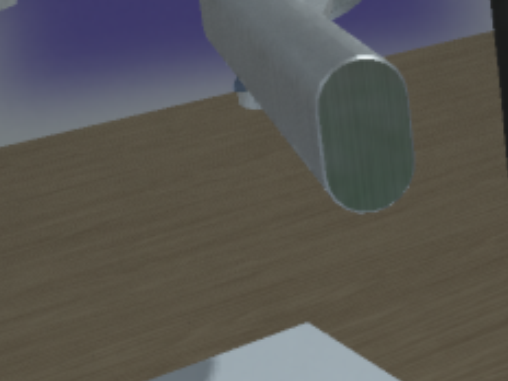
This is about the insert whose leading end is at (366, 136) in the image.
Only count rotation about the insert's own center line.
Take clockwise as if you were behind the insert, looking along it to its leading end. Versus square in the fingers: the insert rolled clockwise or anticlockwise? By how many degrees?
2° clockwise
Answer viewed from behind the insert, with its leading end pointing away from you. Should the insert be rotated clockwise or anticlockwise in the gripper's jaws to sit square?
anticlockwise
